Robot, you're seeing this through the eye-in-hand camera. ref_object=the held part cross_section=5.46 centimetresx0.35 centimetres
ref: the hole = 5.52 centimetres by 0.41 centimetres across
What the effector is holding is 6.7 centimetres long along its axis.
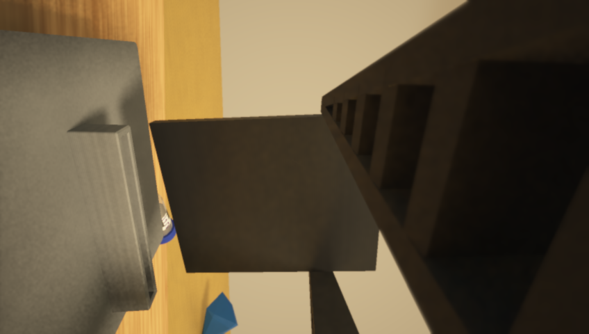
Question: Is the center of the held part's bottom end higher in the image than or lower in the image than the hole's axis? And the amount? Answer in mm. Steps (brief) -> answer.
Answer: Leading end at (171,204), hole at (140,226)
Gap along the axis ≈ 6.4 mm
Pushed straight in, it lands at (151,204)
Its miss has a component of 21.9 px up in the image
Scale that way ≈ 3.29 px/mm
Offset = 21.9 / 3.29 = 6.7 mm
Answer: 6.7 mm higher
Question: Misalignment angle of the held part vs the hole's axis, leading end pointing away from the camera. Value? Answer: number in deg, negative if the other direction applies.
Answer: 11
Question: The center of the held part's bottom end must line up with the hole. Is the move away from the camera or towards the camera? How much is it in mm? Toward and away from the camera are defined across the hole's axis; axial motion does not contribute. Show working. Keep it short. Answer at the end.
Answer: Leading end at (171,204), hole at (140,226)
Gap along the axis ≈ 6.4 mm
Pushed straight in, it lands at (151,204)
Its miss has a component of 8.5 px away from the camera
Scale that way ≈ 1.24 px/mm
Offset = 8.5 / 1.24 = 6.9 mm
Answer: 6.9 mm towards
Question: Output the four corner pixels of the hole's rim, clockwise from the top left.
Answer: (121,138), (128,133), (155,291), (151,301)
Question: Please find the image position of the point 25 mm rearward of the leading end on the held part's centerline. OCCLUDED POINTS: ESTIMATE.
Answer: (247,202)
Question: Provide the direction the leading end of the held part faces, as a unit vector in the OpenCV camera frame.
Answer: [-1.00, 0.03, 0.05]
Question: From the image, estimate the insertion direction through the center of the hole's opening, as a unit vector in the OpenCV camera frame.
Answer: [-0.99, -0.01, -0.14]
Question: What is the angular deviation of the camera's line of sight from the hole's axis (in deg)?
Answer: 70
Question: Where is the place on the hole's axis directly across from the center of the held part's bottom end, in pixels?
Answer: (163,225)
